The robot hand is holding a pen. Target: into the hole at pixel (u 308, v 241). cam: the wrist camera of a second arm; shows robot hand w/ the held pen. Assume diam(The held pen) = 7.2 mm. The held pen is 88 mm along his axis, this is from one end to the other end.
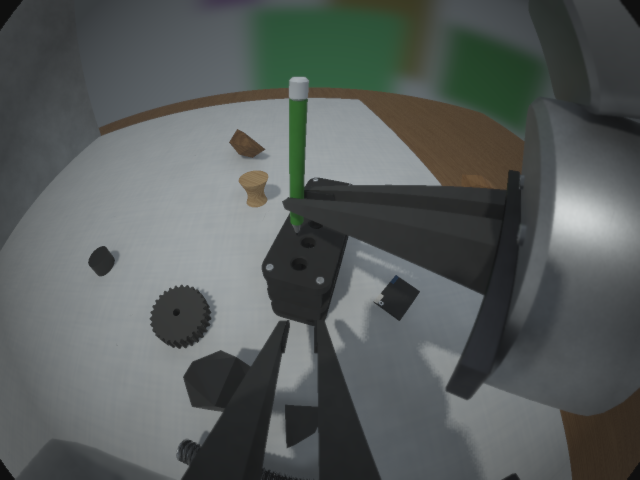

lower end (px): [297, 235]
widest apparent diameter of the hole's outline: 15 px
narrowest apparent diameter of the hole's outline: 11 px
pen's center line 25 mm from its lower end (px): [296, 202]
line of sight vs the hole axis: 43°
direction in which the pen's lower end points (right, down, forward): [-0.07, 0.63, 0.77]
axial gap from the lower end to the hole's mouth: 2 mm
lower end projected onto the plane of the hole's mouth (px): [297, 237]
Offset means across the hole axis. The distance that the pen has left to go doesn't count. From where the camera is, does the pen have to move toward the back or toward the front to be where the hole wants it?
front
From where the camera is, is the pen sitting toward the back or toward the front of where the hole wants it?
back
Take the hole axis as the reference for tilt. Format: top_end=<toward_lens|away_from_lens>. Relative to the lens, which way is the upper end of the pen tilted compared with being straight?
top_end=toward_lens
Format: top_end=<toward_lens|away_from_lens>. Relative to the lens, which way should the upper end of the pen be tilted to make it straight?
top_end=away_from_lens
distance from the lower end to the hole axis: 8 mm
